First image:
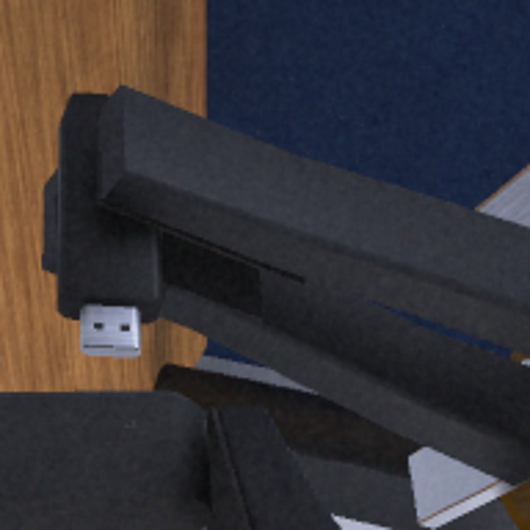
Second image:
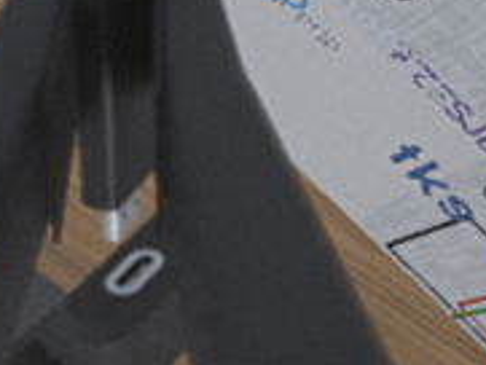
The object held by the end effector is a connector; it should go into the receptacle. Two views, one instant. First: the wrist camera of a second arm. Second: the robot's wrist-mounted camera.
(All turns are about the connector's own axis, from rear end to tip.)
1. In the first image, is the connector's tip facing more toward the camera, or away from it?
toward
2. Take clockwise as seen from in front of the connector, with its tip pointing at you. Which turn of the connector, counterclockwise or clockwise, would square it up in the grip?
clockwise
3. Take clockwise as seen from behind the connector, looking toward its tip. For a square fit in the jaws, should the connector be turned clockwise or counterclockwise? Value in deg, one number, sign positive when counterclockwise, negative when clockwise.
24
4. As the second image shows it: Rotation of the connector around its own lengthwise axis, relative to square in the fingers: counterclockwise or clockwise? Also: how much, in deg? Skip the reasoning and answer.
clockwise, 24°
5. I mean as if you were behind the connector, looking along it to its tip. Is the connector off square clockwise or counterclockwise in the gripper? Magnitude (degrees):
clockwise, 24°
